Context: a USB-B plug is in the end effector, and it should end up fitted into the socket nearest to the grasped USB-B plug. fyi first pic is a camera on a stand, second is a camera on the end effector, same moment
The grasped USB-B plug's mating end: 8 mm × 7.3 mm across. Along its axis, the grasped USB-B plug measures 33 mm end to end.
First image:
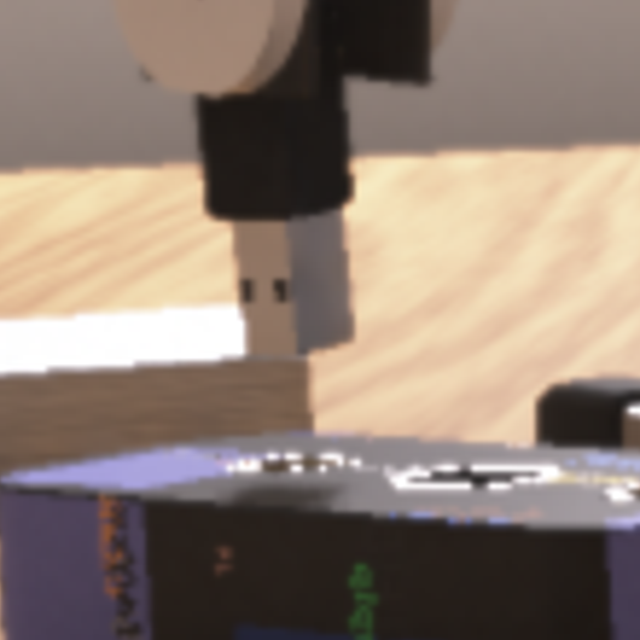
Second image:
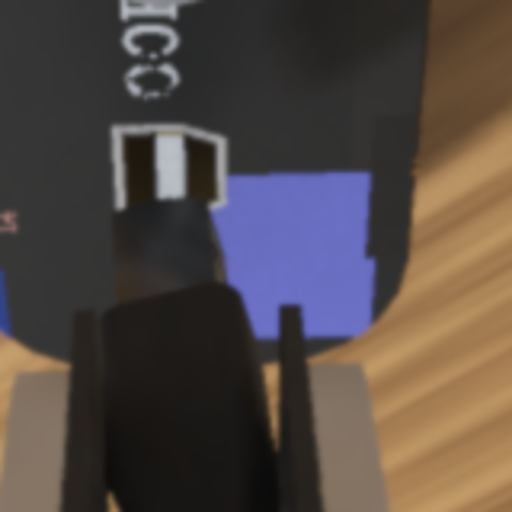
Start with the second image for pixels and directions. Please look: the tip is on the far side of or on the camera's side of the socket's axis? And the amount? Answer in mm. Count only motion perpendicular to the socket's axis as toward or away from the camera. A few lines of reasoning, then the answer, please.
The second image: tip at (170, 236), socket at (170, 173)
The first image: tip at (294, 349), socket at (288, 464)
Let g be the gap along the axis, d the offset away from the second image's camera, and s the offset to the right in the second image
s ≈ -0.1 mm
In the second image it looks 4.9 mm out along the axis: 0.6 g + 0.8 d = 4.9
In the first image it looks 9.9 mm out along the axis: 0.99 g + 0.09 d - 0.08 s = 9.9
Solving: g = 10.1 mm, d = -1.5 mm
Answer: camera's side, 1.5 mm

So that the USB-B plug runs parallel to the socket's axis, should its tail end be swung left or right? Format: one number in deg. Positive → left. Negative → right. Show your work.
Tip at (170, 236)
20 mm back along its center line: (187, 416)
If it were straight, that would be at (172, 418)
The difference has a component of 14.7 px right
At about 14.35 px/mm, that's 14.7 / 14.35 = 1.0 mm
Its tail end leans asin(1.0 / 20) = 3° that way, so its tip points left
Answer: +3

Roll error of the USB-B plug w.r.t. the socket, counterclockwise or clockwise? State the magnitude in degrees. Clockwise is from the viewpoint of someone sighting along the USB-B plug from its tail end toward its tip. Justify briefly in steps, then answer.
Across its tip, its midline runs from (125, 247) to (215, 224)
Matched to the socket, that would run from (124, 238) to (217, 233)
So it's rolled about 14° counterclockwise
Answer: counterclockwise, 14 deg

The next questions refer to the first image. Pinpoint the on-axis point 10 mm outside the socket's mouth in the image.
(282, 349)

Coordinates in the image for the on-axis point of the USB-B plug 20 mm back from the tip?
(272, 119)

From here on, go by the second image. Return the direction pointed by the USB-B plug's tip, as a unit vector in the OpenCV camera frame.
[-0.05, -0.67, 0.74]

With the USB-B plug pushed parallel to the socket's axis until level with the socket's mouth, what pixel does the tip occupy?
(169, 159)

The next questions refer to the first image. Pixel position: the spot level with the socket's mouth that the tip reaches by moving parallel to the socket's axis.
(300, 465)
